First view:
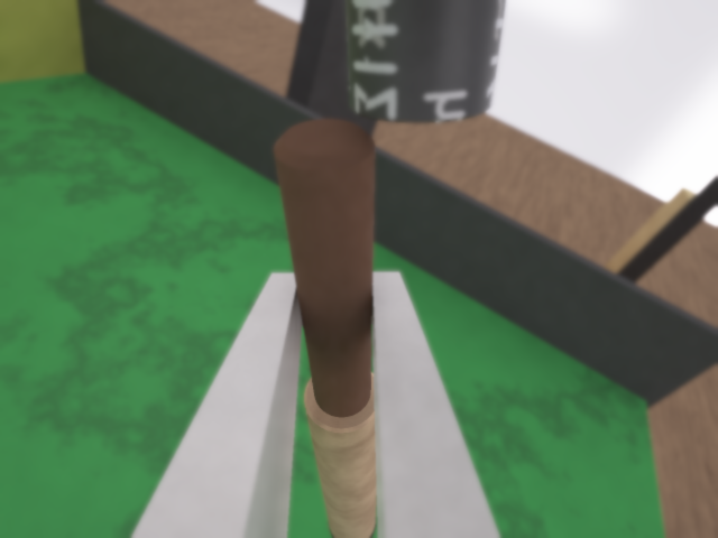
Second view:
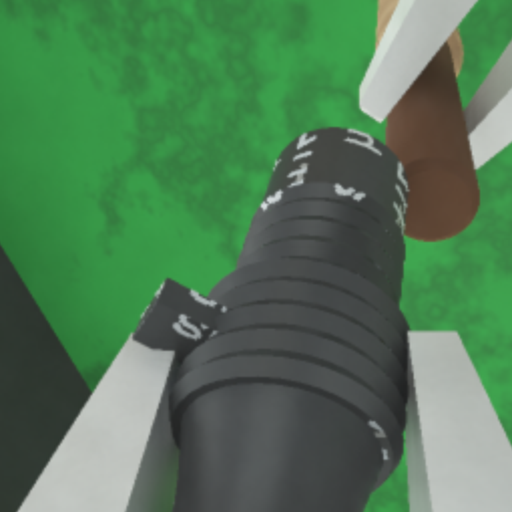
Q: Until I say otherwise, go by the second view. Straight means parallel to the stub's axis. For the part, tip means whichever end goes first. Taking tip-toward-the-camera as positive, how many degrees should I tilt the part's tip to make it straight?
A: -9 degrees
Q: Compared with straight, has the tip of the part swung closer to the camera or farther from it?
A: closer
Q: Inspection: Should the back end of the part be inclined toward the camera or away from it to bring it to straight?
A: The back end should be inclined 9° toward the camera.
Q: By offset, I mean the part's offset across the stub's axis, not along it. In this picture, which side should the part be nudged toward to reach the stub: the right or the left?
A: It should be nudged toward the right.
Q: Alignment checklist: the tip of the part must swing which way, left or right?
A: left
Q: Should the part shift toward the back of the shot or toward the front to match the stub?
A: Toward the back
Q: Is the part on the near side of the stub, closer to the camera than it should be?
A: Yes
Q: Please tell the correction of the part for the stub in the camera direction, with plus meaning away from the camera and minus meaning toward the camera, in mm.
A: +3.4 mm
